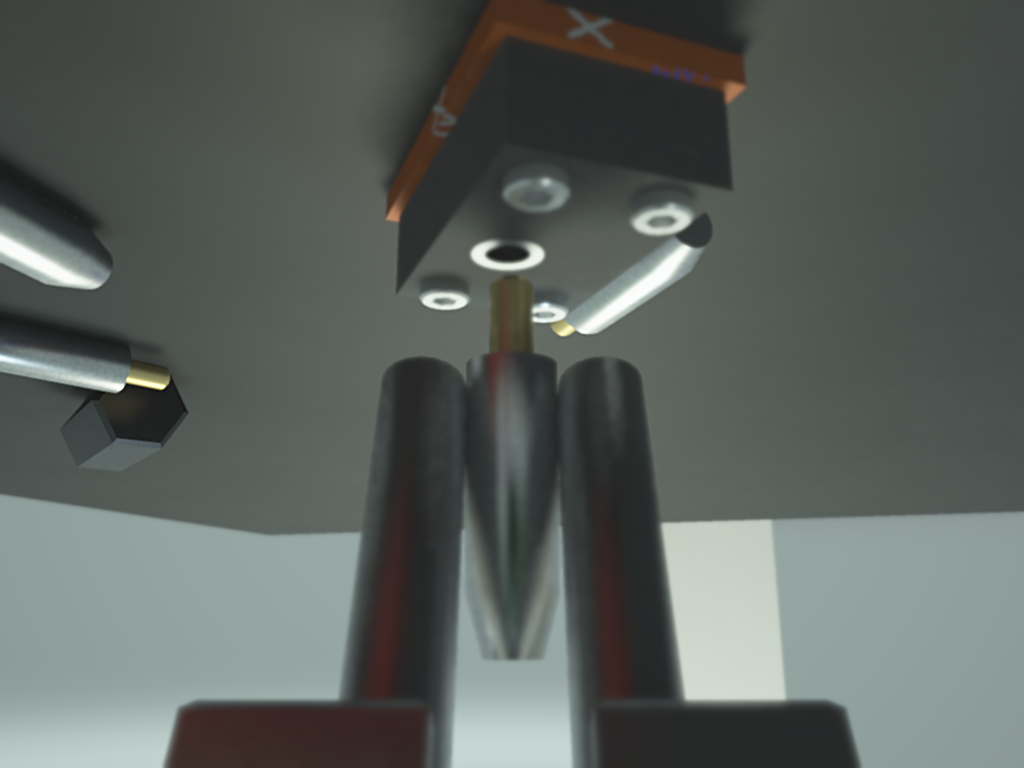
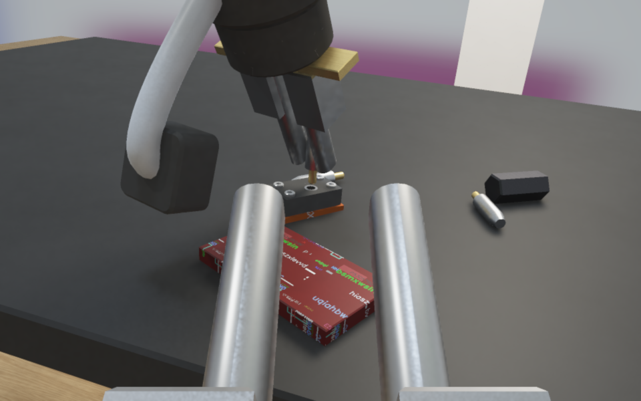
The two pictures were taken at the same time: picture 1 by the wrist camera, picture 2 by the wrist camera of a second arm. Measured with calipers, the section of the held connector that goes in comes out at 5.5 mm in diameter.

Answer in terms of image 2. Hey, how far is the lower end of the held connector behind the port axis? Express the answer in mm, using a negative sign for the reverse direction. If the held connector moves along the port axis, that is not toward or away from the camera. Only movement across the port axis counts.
1.6

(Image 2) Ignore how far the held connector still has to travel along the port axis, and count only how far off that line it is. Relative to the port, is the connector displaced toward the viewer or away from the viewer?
Away from the viewer

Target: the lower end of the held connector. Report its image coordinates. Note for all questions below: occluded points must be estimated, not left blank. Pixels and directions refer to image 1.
(511, 280)

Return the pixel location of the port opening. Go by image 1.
(507, 254)

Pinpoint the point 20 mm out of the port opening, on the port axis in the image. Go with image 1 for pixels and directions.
(507, 410)

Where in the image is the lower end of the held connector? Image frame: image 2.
(312, 183)

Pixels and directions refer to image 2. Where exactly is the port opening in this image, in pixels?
(310, 187)

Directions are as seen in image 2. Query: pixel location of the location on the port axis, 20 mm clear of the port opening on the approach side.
(312, 159)

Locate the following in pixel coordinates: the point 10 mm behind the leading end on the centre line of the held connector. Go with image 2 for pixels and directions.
(313, 169)

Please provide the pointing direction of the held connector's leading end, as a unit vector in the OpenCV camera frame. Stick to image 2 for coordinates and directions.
[-0.08, 0.91, 0.41]

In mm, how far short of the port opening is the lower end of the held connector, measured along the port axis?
2.8 mm

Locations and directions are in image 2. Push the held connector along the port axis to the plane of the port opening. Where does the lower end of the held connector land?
(311, 186)

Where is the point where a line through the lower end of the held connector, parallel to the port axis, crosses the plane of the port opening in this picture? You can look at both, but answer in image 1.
(511, 259)

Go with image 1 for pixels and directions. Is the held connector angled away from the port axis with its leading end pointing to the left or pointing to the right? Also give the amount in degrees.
0°
